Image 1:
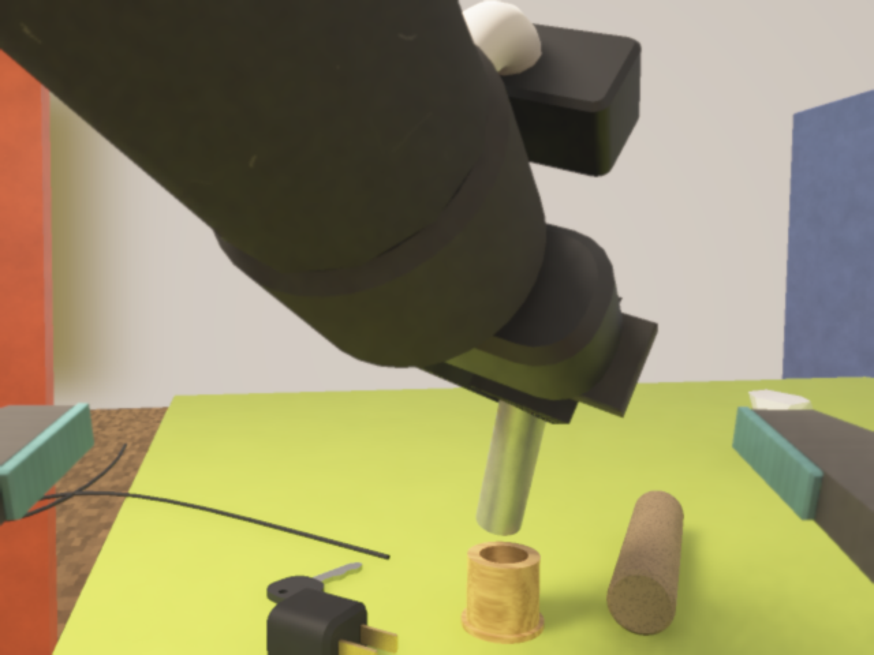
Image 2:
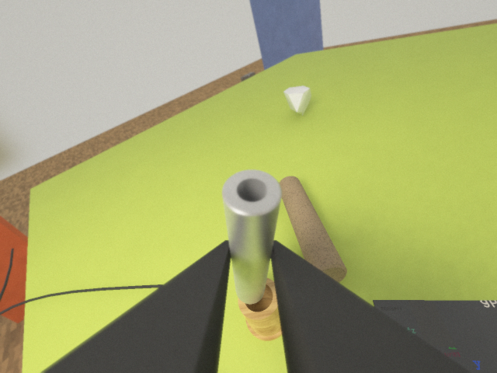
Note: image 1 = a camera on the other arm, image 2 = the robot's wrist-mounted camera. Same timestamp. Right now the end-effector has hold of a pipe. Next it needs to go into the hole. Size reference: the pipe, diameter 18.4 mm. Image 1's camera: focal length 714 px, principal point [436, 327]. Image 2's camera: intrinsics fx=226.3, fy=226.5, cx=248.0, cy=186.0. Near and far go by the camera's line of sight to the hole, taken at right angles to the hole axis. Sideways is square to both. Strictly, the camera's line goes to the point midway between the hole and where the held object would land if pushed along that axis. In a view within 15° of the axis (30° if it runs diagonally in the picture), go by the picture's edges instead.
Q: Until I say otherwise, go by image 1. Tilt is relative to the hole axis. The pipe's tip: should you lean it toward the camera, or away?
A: toward

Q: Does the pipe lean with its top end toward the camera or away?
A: toward

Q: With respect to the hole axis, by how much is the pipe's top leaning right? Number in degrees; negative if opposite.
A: 9

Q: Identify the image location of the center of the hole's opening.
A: [503, 554]

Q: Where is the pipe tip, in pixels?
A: [498, 520]

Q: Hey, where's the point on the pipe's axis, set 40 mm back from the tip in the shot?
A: [517, 432]

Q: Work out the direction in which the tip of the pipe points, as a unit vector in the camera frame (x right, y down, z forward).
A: [-0.15, 0.92, 0.37]

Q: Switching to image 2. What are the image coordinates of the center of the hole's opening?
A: [258, 296]

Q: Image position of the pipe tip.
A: [250, 288]

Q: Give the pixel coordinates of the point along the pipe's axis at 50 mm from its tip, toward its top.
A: [250, 254]

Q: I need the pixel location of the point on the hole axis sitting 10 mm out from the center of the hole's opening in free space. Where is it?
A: [254, 288]

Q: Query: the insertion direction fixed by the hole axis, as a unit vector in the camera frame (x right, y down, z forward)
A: [0.27, 0.78, 0.57]

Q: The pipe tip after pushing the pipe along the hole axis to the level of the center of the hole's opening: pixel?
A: [255, 298]

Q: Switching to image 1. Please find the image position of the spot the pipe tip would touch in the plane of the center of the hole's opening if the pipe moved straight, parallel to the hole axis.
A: [497, 554]

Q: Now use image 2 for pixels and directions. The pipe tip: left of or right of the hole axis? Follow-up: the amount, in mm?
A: left, 2.3 mm

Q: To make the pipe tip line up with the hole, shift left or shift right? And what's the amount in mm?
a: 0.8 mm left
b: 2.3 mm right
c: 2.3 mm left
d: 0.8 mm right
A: b
